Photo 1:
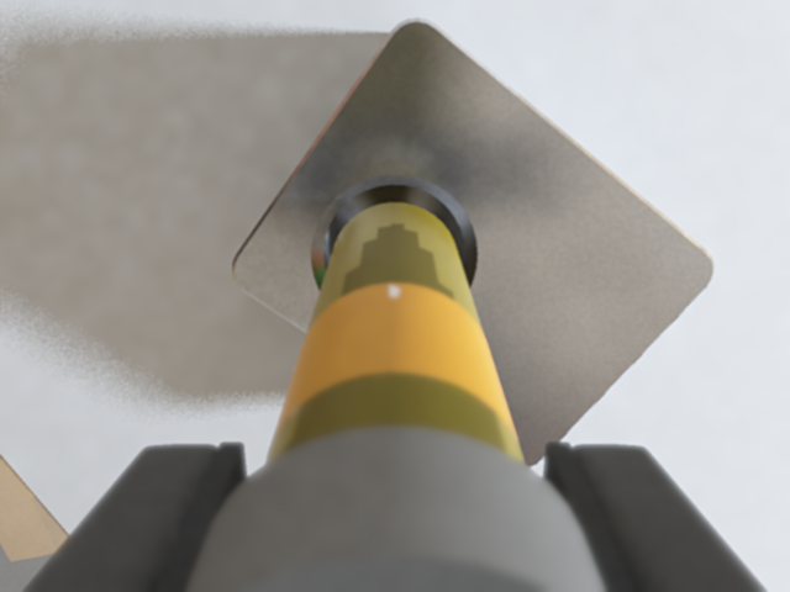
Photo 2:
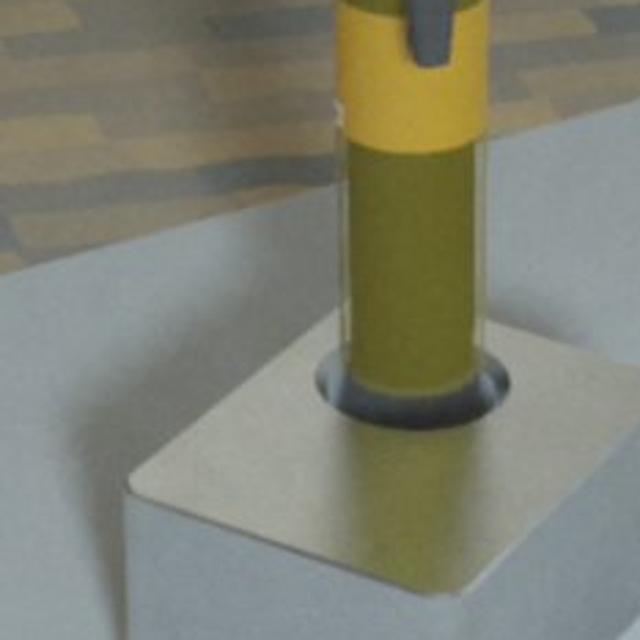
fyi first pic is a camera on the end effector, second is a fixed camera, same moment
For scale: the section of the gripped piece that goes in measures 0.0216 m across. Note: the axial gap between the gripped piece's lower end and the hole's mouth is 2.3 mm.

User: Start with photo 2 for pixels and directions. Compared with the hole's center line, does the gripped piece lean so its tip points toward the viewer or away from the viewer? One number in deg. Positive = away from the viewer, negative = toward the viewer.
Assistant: -1

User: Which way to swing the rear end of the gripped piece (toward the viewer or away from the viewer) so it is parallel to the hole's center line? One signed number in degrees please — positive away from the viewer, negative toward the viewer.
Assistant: -1

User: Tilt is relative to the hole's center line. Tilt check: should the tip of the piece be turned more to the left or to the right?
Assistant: left

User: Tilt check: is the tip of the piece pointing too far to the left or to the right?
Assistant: right

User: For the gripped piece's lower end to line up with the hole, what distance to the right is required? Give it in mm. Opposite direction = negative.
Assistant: 0
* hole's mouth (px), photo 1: (394, 258)
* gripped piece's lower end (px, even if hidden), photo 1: (395, 262)
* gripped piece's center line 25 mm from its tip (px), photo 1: (395, 320)
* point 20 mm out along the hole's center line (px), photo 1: (397, 296)
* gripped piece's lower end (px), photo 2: (412, 366)
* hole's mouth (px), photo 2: (412, 380)
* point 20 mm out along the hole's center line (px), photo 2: (416, 261)
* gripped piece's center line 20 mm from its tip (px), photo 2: (412, 246)
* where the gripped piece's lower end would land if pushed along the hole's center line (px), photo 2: (412, 380)
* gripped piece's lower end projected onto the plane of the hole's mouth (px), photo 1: (394, 259)
